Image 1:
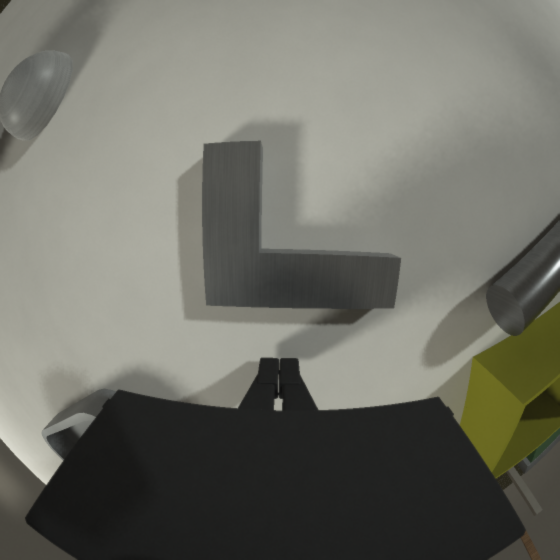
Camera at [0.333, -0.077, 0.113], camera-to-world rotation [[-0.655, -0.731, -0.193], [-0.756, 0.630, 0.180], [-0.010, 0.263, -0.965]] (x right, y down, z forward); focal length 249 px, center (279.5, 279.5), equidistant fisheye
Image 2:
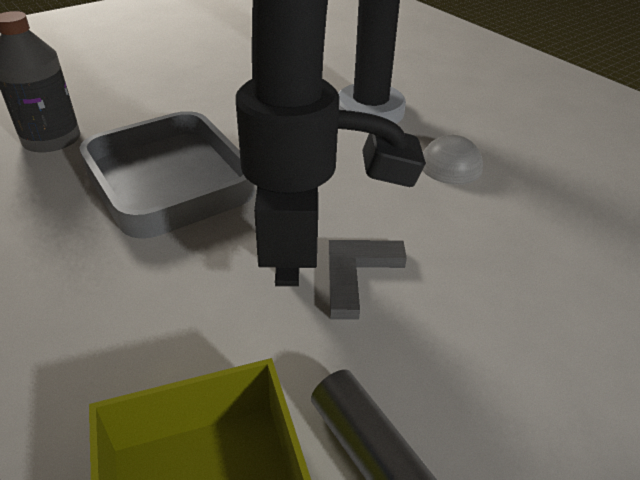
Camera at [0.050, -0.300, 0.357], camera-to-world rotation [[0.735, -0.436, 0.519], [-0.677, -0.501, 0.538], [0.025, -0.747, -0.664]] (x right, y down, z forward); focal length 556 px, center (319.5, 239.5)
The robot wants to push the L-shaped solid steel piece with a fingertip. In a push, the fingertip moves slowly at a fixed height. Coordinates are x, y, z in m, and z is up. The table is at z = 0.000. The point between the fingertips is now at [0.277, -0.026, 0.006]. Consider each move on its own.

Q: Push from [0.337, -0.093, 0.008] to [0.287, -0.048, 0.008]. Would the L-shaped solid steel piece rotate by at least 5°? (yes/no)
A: yes

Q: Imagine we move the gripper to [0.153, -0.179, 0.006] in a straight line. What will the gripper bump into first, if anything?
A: The tray

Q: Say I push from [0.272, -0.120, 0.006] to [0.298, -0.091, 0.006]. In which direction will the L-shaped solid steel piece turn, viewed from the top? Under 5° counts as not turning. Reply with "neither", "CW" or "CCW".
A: neither

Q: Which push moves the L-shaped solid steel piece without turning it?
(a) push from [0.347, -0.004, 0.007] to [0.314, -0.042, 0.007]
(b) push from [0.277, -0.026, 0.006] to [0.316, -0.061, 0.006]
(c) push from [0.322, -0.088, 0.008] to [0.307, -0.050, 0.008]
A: (b)

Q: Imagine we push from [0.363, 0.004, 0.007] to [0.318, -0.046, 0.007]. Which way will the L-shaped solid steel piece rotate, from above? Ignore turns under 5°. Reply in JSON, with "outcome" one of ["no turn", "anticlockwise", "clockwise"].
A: {"outcome": "anticlockwise"}

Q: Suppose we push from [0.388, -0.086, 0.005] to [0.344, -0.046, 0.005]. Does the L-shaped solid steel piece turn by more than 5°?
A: Yes

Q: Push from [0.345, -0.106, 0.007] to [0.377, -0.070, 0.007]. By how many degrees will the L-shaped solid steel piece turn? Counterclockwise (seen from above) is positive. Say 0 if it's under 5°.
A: 31

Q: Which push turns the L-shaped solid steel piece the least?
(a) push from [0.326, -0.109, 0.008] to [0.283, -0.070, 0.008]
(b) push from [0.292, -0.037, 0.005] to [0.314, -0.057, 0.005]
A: (b)

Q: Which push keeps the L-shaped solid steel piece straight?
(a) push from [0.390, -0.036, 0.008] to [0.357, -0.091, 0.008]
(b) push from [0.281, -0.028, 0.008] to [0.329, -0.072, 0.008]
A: (b)

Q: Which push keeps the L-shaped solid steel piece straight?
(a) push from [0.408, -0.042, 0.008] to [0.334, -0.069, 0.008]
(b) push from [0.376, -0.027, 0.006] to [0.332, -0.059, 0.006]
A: (b)
